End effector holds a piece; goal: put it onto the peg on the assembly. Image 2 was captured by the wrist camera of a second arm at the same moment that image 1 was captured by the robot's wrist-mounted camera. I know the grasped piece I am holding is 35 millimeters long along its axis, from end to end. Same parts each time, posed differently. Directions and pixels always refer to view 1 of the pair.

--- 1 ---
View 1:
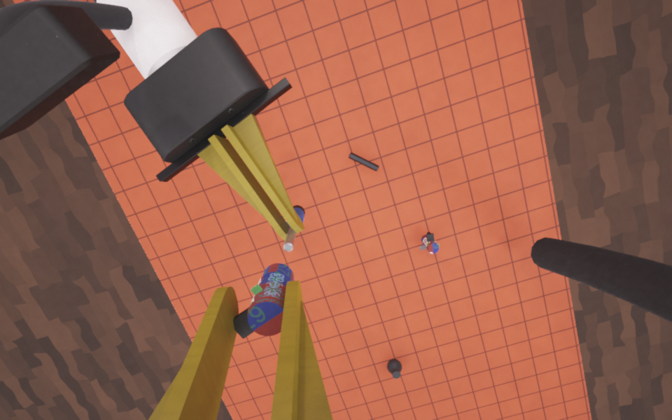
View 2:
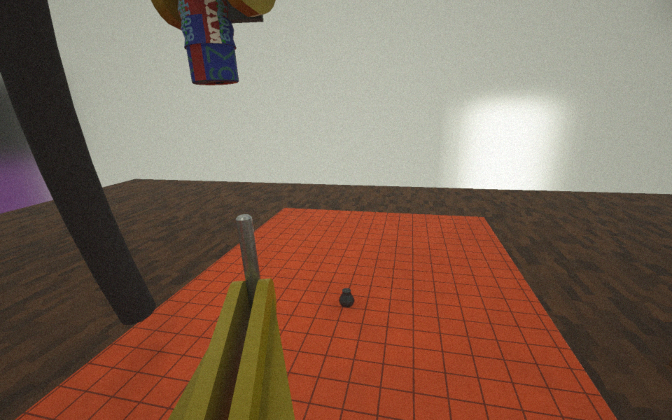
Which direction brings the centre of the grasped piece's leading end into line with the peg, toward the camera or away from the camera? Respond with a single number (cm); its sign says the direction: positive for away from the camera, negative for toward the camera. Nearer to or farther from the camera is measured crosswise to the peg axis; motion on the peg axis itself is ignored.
0.31

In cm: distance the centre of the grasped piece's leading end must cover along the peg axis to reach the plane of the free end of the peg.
4.83 cm

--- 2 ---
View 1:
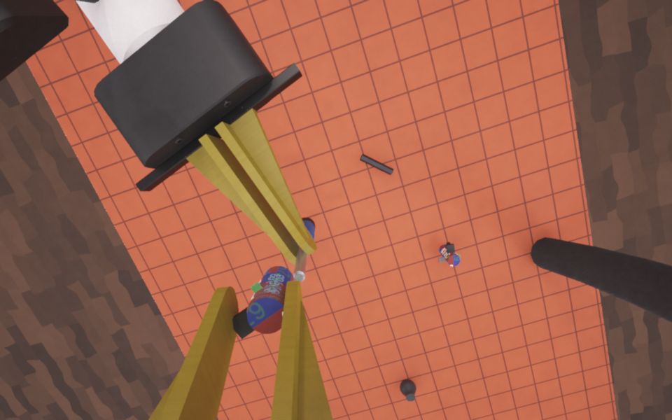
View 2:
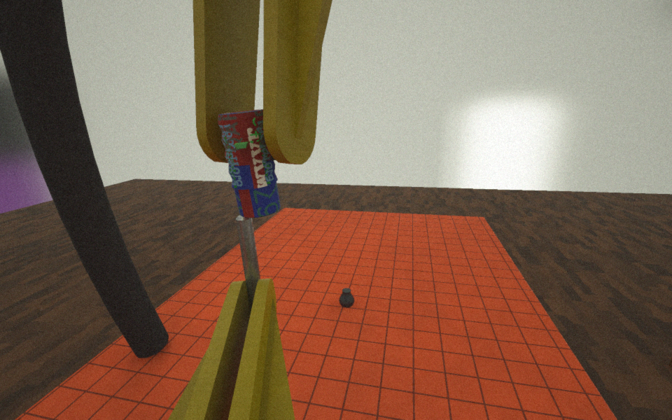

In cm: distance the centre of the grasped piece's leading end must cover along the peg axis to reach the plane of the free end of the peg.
0.32 cm

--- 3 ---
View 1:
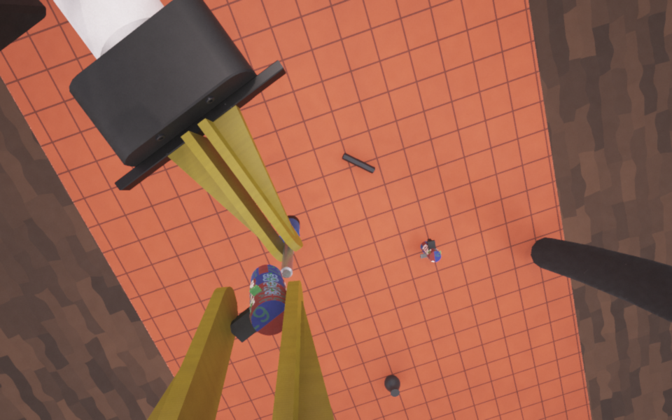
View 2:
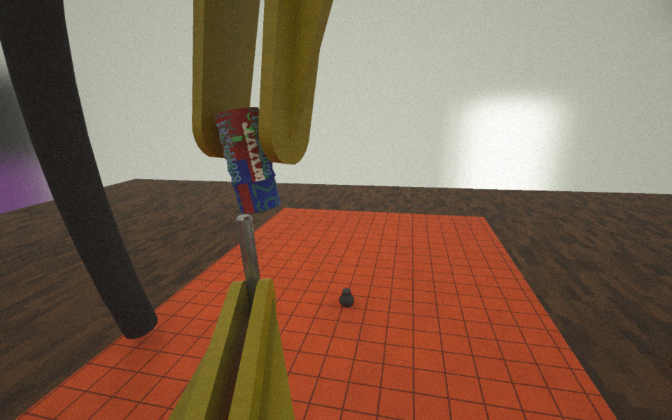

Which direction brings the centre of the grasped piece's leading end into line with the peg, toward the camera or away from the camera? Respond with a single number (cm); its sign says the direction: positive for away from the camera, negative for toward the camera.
-0.22

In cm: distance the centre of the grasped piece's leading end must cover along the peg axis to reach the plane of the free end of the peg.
0.38 cm

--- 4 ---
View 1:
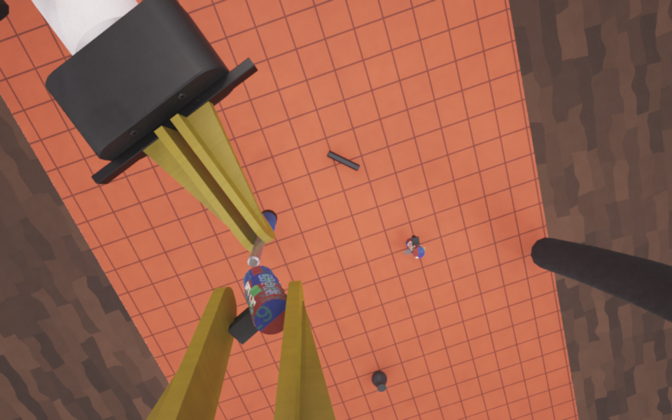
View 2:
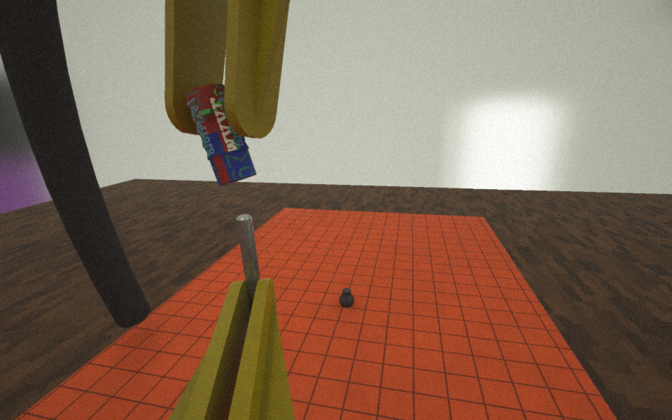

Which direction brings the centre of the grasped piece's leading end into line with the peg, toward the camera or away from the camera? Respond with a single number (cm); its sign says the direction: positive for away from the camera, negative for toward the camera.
-0.22

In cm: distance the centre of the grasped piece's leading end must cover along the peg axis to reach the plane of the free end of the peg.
1.30 cm

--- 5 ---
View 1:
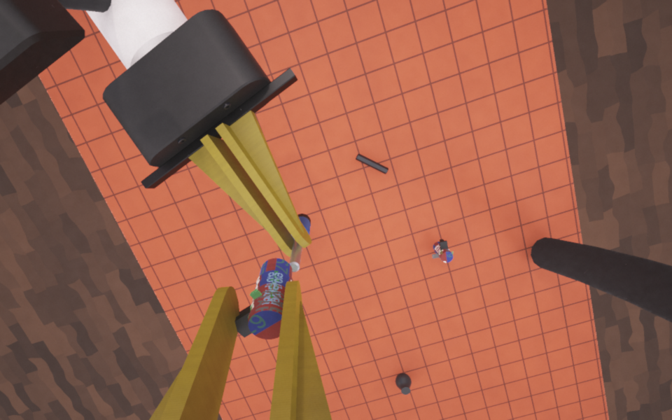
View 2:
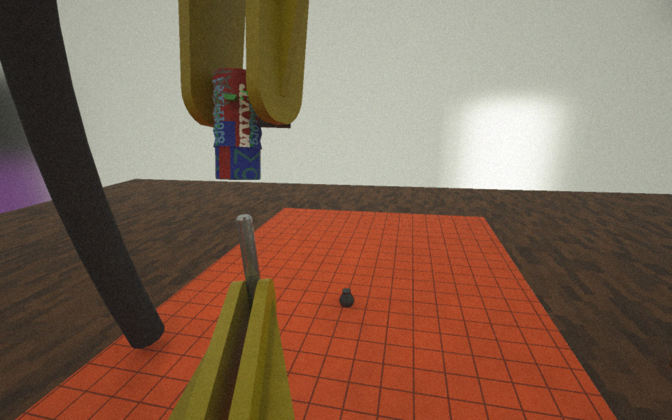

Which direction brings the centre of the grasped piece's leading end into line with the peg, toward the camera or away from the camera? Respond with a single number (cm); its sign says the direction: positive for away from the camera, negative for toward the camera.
0.39

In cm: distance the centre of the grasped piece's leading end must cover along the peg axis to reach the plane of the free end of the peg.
1.60 cm

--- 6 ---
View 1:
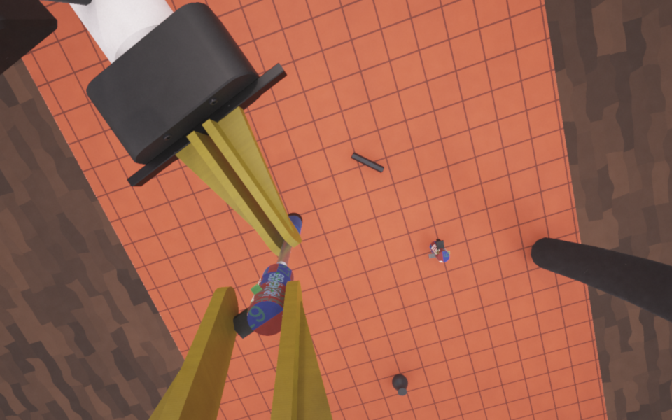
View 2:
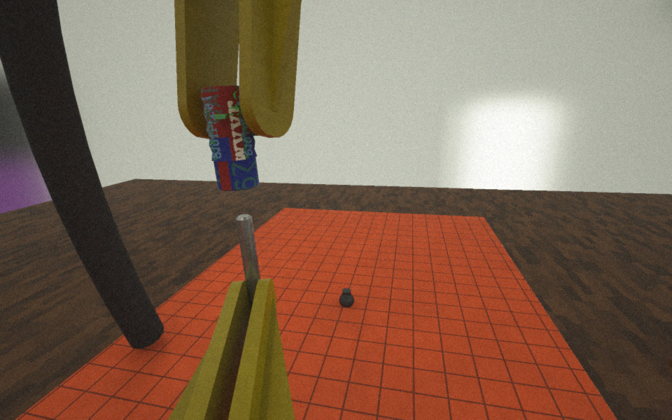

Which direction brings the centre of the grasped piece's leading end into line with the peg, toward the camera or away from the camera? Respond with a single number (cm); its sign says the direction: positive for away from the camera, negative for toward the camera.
0.00

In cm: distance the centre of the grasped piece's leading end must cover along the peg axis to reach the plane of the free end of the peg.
1.17 cm
